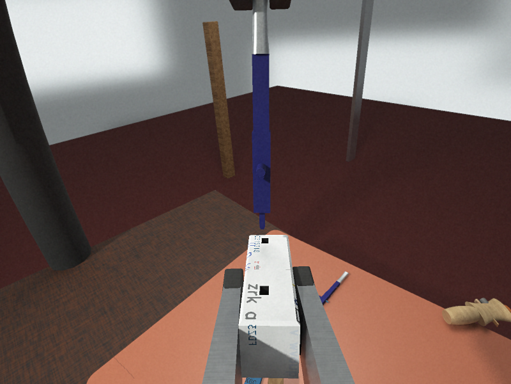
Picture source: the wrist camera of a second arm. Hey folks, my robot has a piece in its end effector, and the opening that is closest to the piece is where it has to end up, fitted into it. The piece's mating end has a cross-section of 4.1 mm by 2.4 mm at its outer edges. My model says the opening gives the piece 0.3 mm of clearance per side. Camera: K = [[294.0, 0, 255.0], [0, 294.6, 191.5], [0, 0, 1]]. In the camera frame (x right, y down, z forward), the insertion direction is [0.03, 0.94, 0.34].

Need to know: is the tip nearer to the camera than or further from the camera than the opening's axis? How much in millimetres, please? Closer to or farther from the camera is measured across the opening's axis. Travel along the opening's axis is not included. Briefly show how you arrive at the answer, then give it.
Tip at (262, 228), opening at (265, 240)
Gap along the axis ≈ 7.9 mm
Pushed straight in, it lands at (262, 243)
Its miss has a component of 3.3 px nearer to the camera
Scale that way ≈ 1.11 px/mm
Offset = 3.3 / 1.11 = 3.0 mm
Final answer: 3.0 mm nearer
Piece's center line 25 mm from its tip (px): (261, 173)
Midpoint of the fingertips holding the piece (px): (260, 2)
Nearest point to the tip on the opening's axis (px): (264, 225)
